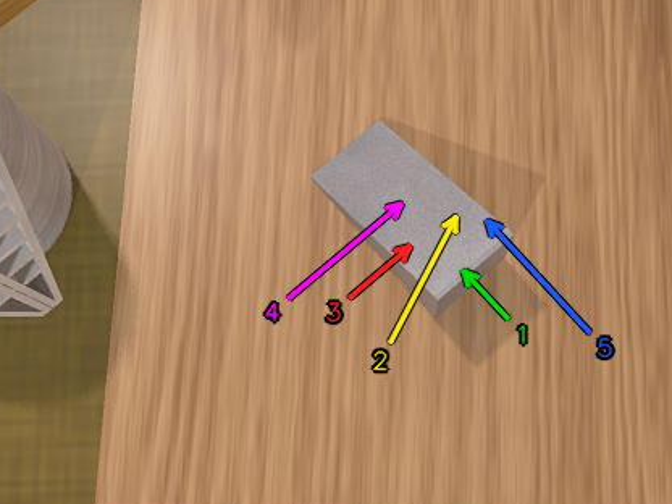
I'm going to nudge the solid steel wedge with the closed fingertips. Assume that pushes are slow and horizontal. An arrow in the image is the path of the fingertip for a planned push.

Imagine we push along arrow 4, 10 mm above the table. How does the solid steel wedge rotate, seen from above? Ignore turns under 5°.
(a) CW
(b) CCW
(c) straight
a
